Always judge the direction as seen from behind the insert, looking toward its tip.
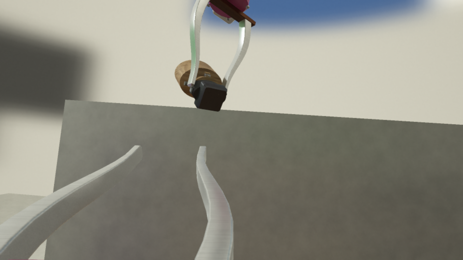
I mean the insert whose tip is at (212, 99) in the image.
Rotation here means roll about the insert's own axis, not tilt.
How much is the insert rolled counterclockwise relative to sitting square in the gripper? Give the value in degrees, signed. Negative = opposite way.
-11.9
